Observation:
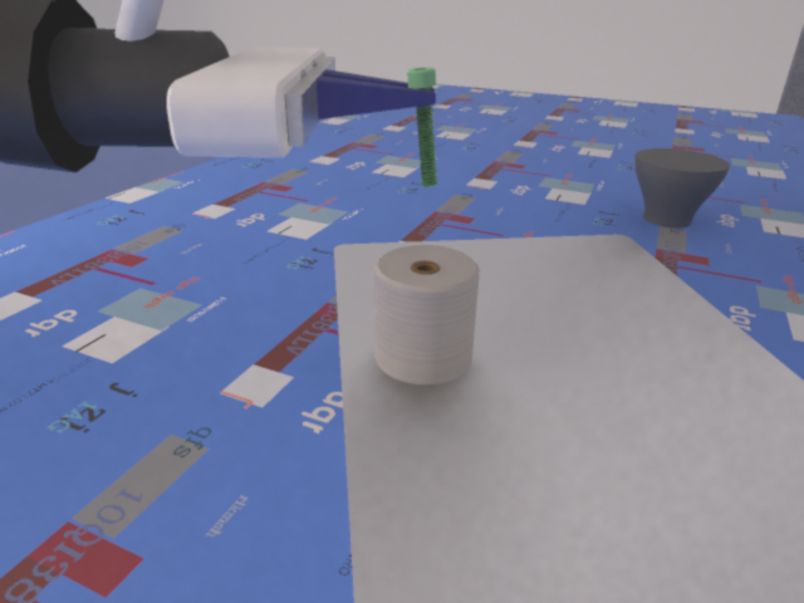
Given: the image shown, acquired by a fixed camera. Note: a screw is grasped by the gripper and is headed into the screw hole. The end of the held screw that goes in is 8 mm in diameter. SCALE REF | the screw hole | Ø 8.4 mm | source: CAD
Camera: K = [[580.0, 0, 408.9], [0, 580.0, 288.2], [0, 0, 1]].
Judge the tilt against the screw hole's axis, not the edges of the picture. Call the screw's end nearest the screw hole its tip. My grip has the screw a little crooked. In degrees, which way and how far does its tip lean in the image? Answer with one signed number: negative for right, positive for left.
-6°
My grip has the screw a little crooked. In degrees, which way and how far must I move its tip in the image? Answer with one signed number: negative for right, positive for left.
6°
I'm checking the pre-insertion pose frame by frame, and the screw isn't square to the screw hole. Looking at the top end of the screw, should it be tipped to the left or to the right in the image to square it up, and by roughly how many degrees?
To the right, about 6°
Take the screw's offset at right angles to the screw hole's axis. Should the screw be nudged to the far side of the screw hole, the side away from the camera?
No
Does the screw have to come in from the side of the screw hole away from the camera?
Yes
